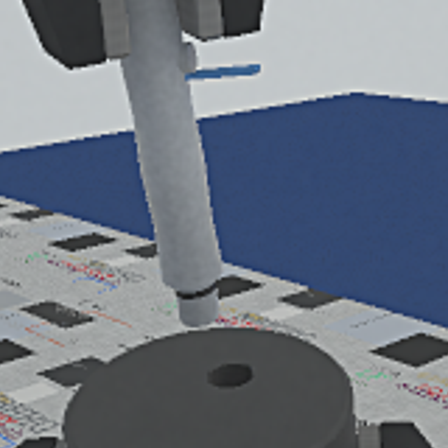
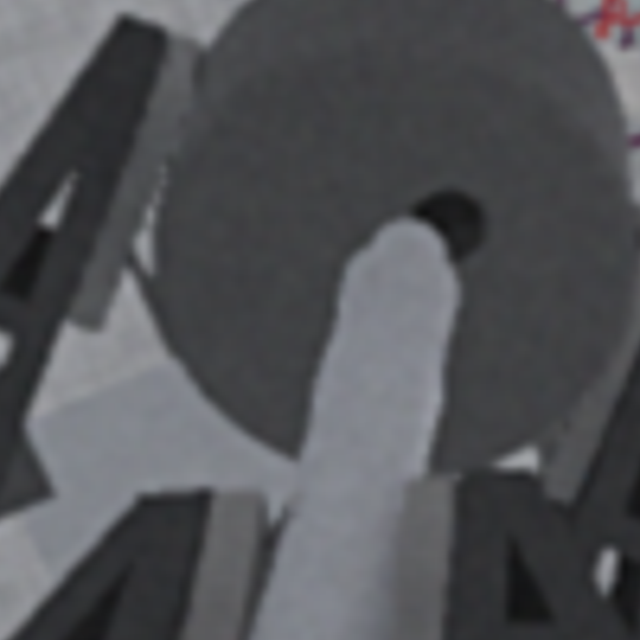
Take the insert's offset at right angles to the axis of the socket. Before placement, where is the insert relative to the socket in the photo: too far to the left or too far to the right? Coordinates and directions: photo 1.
It's too far to the left.

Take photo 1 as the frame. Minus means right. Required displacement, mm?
-2.3 mm

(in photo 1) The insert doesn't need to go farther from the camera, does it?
No, it doesn't.

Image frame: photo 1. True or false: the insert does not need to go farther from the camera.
True

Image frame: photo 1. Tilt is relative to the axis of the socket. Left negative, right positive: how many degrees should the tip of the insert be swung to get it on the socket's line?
-3°

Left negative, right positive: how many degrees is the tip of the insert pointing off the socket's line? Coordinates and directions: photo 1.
3°

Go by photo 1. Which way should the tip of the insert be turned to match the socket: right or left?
Left
